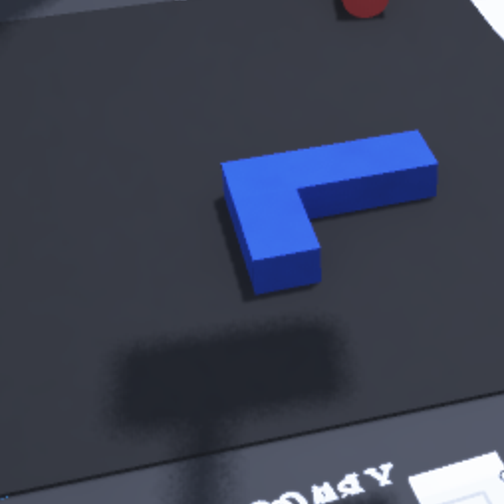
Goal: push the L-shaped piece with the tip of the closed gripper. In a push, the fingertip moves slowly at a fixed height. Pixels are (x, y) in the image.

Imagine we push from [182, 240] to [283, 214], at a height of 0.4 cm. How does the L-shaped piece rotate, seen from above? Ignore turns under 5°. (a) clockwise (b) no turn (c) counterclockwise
b
